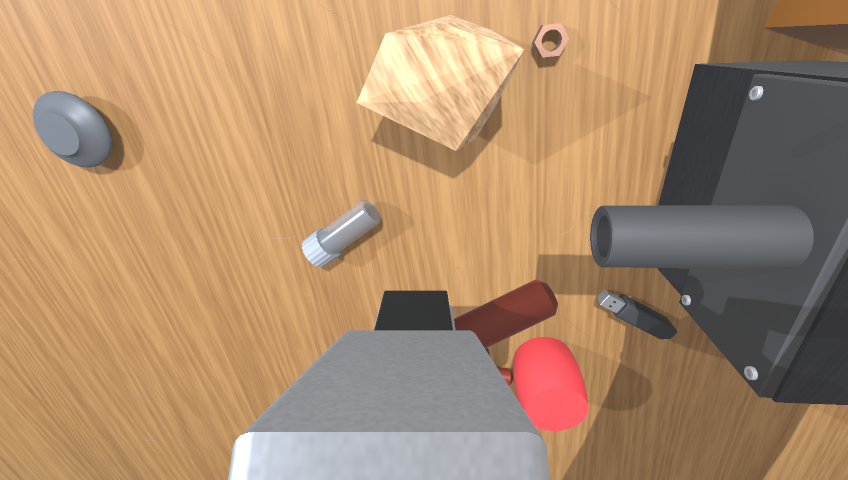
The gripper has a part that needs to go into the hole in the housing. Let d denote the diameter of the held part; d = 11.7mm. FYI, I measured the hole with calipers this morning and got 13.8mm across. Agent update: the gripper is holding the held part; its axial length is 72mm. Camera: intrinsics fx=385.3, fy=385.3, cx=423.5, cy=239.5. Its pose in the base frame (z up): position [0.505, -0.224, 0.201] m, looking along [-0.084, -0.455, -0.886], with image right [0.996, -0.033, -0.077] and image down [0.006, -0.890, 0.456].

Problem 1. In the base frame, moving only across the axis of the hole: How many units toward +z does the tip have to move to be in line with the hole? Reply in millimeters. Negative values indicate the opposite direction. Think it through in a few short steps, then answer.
Move toward the bottom of the picture ≈ -18.0 mm, along [0.00, -0.86, 0.51]
Move away from the viewer ≈ 12.2 mm, along [0.00, -0.51, -0.86]
z: -18.0 × 0.51 + 12.2 × -0.86 = -19.7 mm
So: -19.7
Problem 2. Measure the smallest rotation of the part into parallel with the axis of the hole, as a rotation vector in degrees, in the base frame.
[0, -15, -22]
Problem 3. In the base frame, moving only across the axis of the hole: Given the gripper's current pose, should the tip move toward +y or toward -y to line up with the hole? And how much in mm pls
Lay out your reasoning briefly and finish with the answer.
Move toward the bottom of the picture ≈ -18.0 mm, along [0.00, -0.86, 0.51]
Move away from the viewer ≈ 12.2 mm, along [0.00, -0.51, -0.86]
y: -18.0 × -0.86 + 12.2 × -0.51 = 9.3 mm
So: 9.3 mm +y
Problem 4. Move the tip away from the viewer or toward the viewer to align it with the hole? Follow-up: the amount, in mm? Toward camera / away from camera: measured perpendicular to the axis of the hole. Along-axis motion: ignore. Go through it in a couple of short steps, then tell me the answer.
Tip at (551, 294), hole at (600, 236)
Gap along the axis ≈ 18.7 mm
Pushed straight in, it lands at (616, 295)
Its miss has a component of 15.5 px toward the viewer
Scale that way ≈ 1.27 px/mm
Offset = 15.5 / 1.27 = 12.2 mm
So: 12.2 mm away
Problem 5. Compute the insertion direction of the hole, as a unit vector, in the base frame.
[1.00, 0.00, 0.00]
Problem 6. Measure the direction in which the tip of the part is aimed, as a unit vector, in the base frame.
[0.89, 0.37, -0.25]
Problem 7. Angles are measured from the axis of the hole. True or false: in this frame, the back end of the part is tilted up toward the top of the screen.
False
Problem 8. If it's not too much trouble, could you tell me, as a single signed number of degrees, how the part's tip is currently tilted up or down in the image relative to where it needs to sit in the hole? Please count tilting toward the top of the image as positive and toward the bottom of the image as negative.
+27°
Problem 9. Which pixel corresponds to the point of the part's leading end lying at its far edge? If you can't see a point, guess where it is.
(547, 293)
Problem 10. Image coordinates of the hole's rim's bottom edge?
(600, 257)
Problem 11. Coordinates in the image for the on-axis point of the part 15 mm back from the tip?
(505, 316)
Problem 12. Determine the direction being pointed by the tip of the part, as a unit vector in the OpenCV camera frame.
[0.90, -0.44, -0.03]
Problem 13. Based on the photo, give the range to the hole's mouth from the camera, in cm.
13.8 cm
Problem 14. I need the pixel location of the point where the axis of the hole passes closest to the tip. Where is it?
(541, 236)
